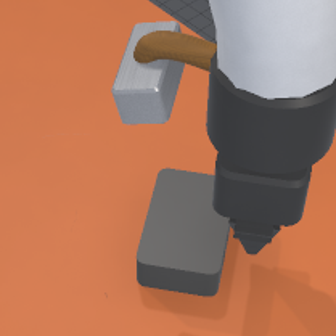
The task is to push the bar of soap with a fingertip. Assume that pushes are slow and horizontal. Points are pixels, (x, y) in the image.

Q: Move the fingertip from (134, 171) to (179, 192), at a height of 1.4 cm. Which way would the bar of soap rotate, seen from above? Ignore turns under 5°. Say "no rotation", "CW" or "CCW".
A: CW
